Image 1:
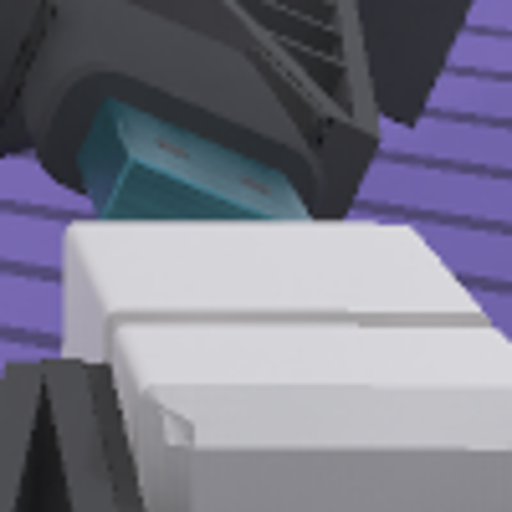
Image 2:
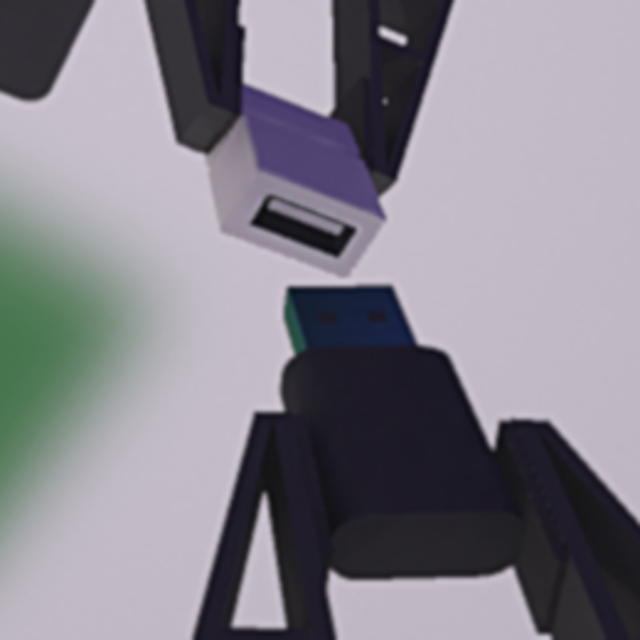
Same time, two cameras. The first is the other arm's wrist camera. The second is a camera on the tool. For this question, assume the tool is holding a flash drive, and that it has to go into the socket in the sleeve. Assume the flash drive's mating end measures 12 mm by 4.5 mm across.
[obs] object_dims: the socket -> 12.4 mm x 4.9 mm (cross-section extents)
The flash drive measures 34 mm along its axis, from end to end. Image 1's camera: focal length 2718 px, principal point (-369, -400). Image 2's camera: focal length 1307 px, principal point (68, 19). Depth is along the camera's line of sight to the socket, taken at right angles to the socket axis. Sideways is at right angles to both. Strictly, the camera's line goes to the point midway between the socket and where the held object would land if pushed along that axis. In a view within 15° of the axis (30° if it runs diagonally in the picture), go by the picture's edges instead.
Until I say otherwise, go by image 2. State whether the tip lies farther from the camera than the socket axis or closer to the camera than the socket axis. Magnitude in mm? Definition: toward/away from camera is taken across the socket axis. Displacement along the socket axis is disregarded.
Farther, 1.0 mm

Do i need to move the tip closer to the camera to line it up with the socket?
Yes

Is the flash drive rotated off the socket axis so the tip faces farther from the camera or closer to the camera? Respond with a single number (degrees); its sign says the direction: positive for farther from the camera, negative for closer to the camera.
-2

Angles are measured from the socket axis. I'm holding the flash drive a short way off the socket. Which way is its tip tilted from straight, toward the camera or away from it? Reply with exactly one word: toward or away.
toward

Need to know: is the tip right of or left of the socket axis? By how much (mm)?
Right, 1.1 mm

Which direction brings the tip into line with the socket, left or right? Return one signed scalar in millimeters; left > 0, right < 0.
1.1

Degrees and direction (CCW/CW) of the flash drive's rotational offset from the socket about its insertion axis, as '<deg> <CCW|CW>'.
23 CCW

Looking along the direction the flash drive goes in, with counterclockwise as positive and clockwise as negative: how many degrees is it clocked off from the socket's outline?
23°

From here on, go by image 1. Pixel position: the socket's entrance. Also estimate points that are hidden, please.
(236, 318)

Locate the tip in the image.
(212, 234)

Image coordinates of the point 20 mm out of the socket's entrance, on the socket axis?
(165, 196)

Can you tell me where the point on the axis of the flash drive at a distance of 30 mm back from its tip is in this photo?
(141, 84)

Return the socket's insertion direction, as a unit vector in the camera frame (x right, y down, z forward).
[-0.01, 0.09, -1.00]

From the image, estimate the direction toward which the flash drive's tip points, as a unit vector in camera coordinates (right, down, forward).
[-0.05, 0.10, -0.99]

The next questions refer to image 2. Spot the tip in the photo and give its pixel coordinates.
(337, 300)

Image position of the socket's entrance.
(303, 226)

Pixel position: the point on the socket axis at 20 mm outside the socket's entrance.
(337, 334)

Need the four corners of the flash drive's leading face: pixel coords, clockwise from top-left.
(285, 284), (393, 282), (388, 315), (281, 317)

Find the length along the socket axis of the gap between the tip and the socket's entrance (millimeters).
13.5 mm

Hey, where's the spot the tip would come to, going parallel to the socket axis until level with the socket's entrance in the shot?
(314, 230)

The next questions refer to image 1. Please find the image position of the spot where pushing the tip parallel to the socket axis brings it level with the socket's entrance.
(265, 319)

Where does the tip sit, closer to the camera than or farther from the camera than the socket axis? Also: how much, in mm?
Farther, 0.8 mm
